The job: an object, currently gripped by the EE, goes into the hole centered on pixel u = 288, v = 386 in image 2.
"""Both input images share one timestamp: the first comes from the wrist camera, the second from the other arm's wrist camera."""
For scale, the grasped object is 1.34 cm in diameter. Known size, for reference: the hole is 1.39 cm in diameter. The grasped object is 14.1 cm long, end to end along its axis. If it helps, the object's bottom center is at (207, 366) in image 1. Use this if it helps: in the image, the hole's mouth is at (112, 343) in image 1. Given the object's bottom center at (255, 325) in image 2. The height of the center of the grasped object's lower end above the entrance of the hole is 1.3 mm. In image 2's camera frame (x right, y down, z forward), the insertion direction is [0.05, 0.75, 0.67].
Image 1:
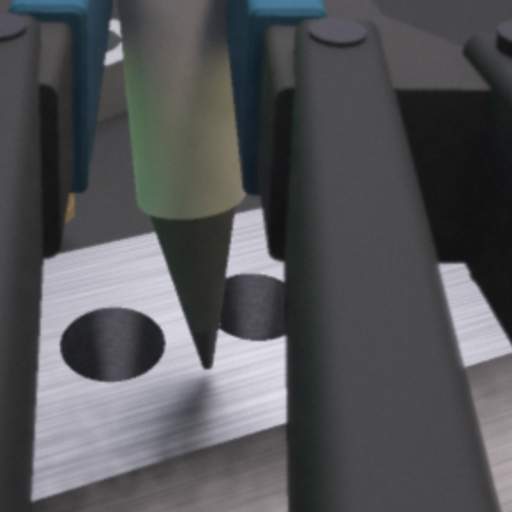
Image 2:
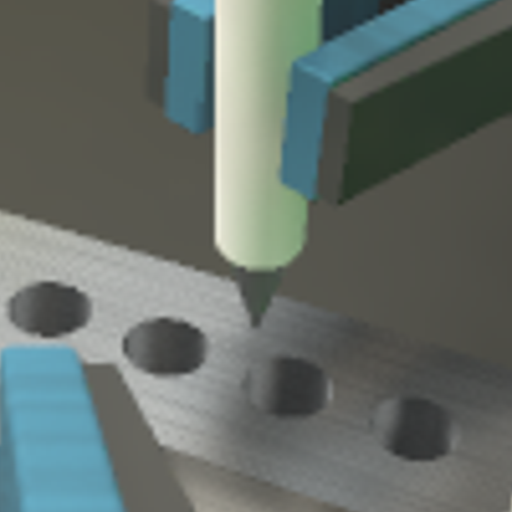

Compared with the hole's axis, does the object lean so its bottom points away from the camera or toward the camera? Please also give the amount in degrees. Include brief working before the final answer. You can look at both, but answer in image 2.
Bottom at (255, 325)
50 mm back along its center line: (265, 100)
If it were straight, that would be at (282, 52)
The difference has a component of 42.0 px toward the camera
At about 3.74 px/mm, that's 42.0 / 3.74 = 11.2 mm
Its tail end leans asin(11.2 / 50) = 13° that way, so its bottom points away from the camera
Answer: Away, 13°

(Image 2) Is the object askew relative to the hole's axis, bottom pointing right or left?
Right

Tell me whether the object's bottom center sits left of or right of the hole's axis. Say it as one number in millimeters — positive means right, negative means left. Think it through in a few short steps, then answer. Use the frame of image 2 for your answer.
Bottom at (255, 325), hole at (288, 386)
Gap along the axis ≈ 1.3 mm
Pushed straight in, it lands at (254, 331)
Its miss has a component of 40.9 px left
Scale that way ≈ 6.35 px/mm
Offset = 40.9 / 6.35 = 6.4 mm
Answer: -6.4

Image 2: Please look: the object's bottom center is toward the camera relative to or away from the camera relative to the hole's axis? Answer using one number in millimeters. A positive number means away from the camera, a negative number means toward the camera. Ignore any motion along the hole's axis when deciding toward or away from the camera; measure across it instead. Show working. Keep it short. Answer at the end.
Image 2: bottom at (255, 325), hole at (288, 386)
Image 1: bottom at (207, 366), hole at (112, 343)
Let g be the gap along the axis, d the offset away from image 2's camera, and s the offset to the right in image 2
s ≈ -6.4 mm
In image 2 it looks 8.9 mm out along the axis: 0.74 g + 0.67 d + 0.01 s = 8.9
In image 1 it looks -3.1 mm out along the axis: 0.76 g - 0.54 d - 0.36 s = -3.1
Solving: g = 1.3 mm, d = 11.9 mm
Answer: +11.9
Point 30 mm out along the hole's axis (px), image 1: (112, 141)
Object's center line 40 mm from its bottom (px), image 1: (178, 58)
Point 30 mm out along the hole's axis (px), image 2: (309, 229)
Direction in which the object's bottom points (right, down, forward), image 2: [0.13, 0.58, 0.80]
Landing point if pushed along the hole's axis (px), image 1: (207, 375)

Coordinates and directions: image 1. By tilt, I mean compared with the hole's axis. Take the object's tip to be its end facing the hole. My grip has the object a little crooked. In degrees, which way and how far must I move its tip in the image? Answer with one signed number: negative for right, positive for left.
6°

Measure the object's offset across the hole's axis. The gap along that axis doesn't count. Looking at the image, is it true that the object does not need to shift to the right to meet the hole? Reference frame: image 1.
Yes

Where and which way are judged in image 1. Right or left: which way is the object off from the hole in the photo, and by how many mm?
Right, 12.2 mm
